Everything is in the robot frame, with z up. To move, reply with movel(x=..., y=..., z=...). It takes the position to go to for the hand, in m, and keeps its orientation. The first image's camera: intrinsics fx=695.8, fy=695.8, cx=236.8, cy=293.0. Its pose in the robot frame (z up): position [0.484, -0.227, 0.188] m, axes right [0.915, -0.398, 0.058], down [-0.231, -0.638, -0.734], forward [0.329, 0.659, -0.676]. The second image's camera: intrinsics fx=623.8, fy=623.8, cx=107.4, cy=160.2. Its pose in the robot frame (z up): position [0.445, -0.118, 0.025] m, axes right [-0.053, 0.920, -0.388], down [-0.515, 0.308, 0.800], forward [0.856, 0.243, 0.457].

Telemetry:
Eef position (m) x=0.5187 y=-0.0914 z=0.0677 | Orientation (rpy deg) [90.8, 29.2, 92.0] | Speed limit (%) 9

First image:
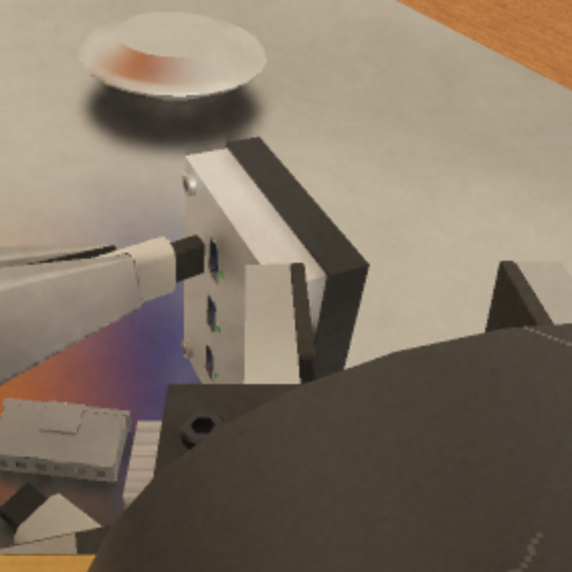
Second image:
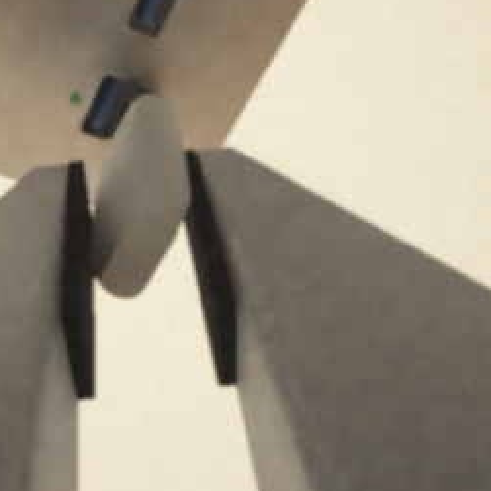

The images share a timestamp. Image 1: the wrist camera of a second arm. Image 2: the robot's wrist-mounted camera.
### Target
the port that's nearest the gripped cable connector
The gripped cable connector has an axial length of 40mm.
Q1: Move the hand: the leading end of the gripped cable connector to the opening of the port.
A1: movel(x=0.5206, y=-0.0966, z=0.0687)

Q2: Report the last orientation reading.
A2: [90.8, 29.2, 92.0]

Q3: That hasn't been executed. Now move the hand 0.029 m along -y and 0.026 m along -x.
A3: movel(x=0.4927, y=-0.1204, z=0.0677)
